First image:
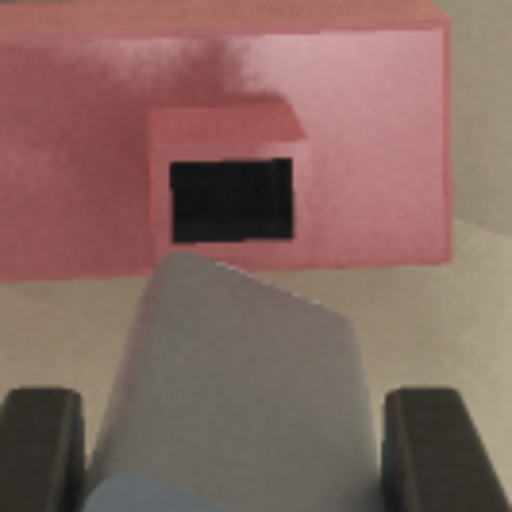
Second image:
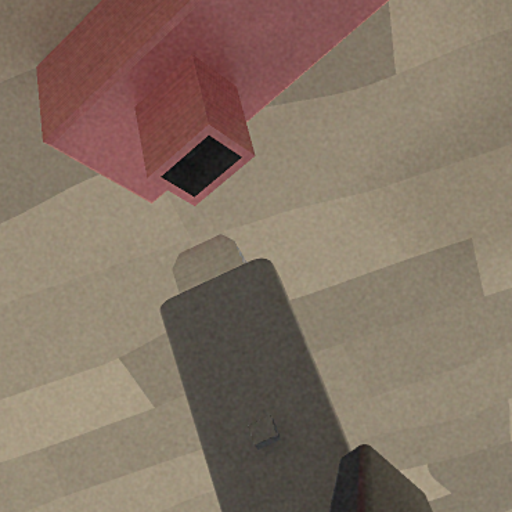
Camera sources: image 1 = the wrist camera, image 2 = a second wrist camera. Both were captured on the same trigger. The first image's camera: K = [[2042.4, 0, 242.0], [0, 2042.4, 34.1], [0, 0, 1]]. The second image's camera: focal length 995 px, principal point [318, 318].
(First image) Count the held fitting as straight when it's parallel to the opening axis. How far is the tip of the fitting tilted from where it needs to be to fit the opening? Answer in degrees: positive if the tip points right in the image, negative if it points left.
+5°
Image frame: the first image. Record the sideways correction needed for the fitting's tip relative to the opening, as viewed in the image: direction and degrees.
Left, 5°
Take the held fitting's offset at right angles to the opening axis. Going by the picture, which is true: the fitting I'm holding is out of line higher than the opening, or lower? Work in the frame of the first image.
lower
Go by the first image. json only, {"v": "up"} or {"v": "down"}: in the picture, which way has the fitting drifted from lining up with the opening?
{"v": "down"}
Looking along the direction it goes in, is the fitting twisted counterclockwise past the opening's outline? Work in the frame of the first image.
No.
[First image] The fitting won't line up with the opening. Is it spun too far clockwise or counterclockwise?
It's spun 24° too far clockwise.
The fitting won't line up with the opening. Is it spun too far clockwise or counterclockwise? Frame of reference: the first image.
It's spun 24° too far clockwise.
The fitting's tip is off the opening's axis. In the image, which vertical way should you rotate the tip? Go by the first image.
Up
